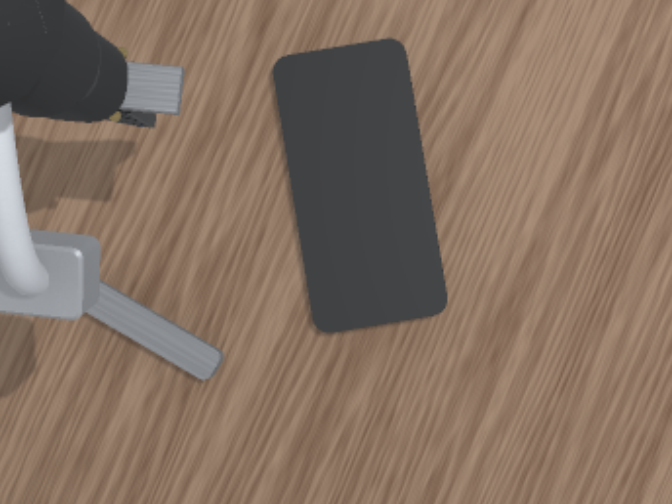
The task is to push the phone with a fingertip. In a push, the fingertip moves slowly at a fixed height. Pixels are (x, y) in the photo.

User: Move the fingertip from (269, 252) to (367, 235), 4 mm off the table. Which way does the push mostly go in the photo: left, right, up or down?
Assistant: right

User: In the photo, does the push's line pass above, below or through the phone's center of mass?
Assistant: Below it

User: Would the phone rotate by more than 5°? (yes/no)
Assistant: yes
